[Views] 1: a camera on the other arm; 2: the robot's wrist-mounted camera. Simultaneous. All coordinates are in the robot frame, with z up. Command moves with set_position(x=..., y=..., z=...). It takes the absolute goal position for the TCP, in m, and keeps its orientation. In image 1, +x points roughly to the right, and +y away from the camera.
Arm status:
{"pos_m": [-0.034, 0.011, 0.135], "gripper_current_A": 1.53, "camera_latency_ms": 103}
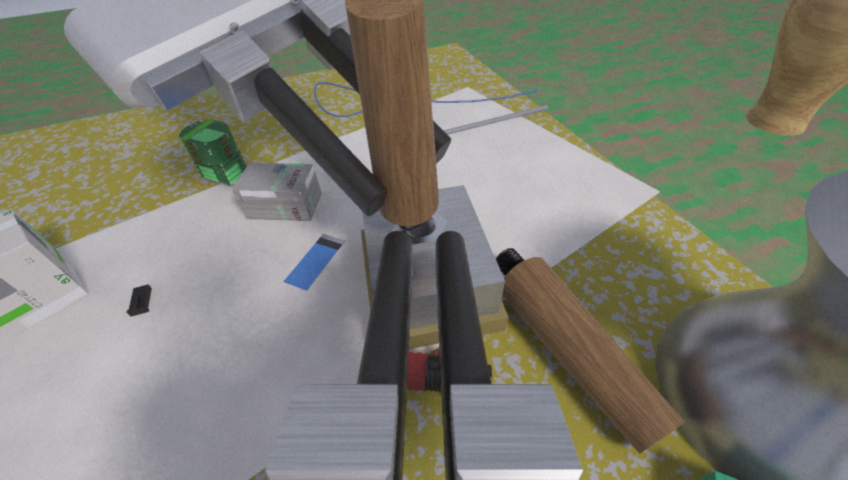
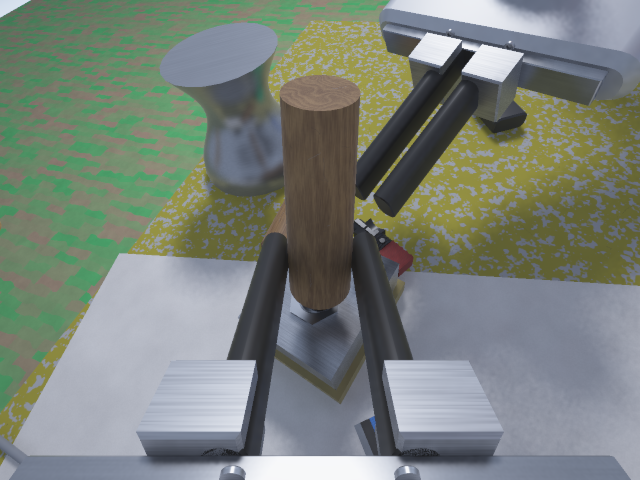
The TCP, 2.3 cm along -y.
set_position(x=-0.034, y=-0.012, z=0.135)
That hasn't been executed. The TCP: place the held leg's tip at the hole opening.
set_position(x=-0.029, y=0.012, z=0.131)
